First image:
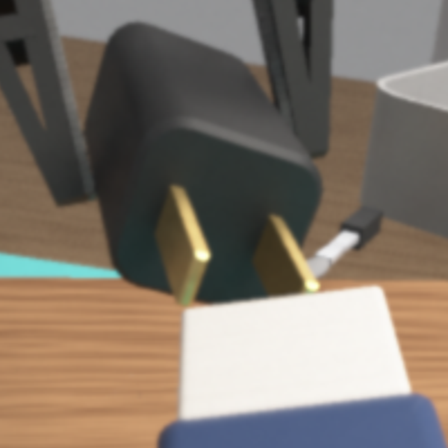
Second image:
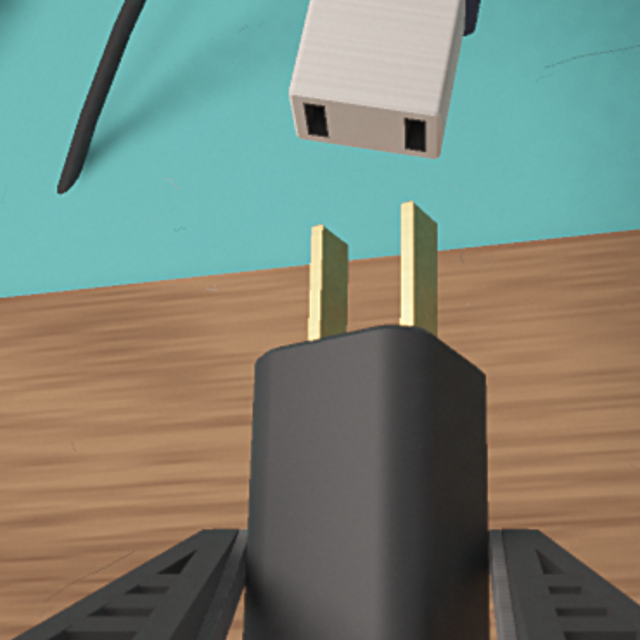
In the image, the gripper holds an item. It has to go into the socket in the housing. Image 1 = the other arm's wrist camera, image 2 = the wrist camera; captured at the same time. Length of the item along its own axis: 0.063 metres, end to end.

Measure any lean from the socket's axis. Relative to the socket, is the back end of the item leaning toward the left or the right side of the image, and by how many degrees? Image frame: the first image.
Toward the left side, 10 degrees
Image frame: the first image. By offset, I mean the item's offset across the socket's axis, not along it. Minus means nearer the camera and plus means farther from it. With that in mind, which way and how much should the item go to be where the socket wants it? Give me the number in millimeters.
-0.9 mm
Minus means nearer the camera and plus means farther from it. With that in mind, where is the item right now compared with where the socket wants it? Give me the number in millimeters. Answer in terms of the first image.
+0.9 mm
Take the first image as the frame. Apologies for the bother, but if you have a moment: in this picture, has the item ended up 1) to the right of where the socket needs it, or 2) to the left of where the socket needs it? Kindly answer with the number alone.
2
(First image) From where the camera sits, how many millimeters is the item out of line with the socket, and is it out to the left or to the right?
3.3 mm, to the left
